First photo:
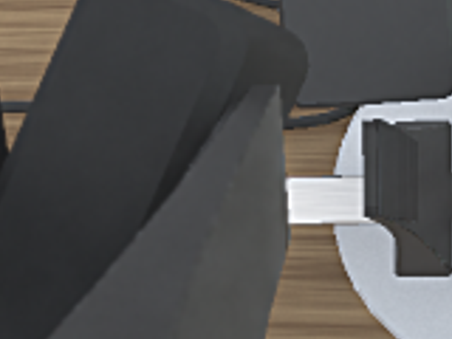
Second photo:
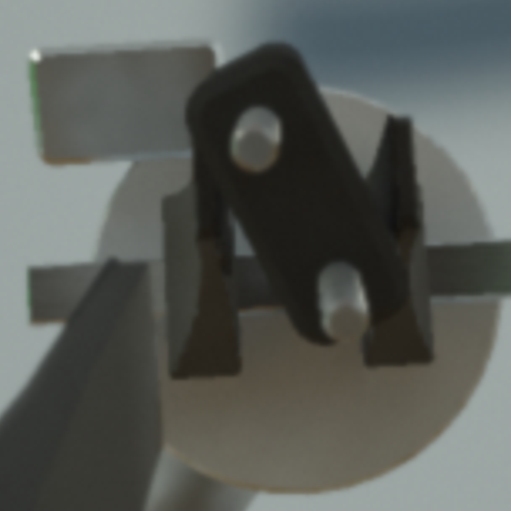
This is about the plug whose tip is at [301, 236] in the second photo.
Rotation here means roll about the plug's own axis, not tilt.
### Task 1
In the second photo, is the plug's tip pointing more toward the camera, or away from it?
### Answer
Toward
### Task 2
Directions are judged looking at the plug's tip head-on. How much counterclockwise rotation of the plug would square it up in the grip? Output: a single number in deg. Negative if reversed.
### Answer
-24
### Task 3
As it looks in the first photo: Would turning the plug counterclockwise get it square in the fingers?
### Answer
Yes
